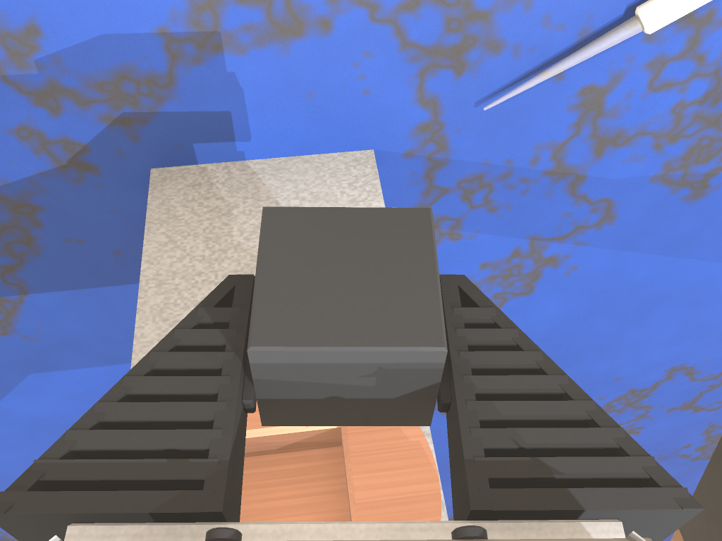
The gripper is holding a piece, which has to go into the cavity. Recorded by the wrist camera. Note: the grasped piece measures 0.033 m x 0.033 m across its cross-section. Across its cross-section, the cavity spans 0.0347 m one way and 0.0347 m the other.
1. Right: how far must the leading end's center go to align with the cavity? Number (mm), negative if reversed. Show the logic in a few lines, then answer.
Leading end at (346, 355), cavity at (272, 503)
Gap along the axis ≈ 28.7 mm
Pushed straight in, it lands at (349, 417)
Its miss has a component of 88.3 px right
Scale that way ≈ 4.29 px/mm
Offset = 88.3 / 4.29 = 20.6 mm
=> -20.6

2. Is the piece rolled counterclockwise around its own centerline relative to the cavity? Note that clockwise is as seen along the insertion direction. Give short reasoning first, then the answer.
Across its leading end, its midline runs from (270, 355) to (422, 355)
Matched to the cavity, that would run from (270, 362) to (421, 348)
So it's rolled about 6° clockwise
=> no

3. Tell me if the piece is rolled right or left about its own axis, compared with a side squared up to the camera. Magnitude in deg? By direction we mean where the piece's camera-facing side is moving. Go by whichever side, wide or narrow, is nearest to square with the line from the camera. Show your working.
Across its leading end, its midline runs from (270, 355) to (422, 355)
Square to the camera, that would run from (270, 354) to (422, 356)
So it's rolled about 1° right
=> 1 degree right

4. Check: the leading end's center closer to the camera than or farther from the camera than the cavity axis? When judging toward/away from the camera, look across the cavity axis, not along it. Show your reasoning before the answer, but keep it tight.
Leading end at (346, 355), cavity at (272, 503)
Gap along the axis ≈ 28.7 mm
Pushed straight in, it lands at (349, 417)
Its miss has a component of 71.6 px farther from the camera
Scale that way ≈ 4.03 px/mm
Offset = 71.6 / 4.03 = 17.8 mm
=> farther

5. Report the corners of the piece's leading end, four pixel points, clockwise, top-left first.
(275, 294), (417, 295), (427, 424), (264, 425)

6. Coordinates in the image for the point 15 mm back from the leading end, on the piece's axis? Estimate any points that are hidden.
(347, 314)

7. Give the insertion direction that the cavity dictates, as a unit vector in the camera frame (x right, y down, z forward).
[0.00, 0.63, 0.78]

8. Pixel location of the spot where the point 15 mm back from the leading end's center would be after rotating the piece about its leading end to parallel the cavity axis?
(345, 314)
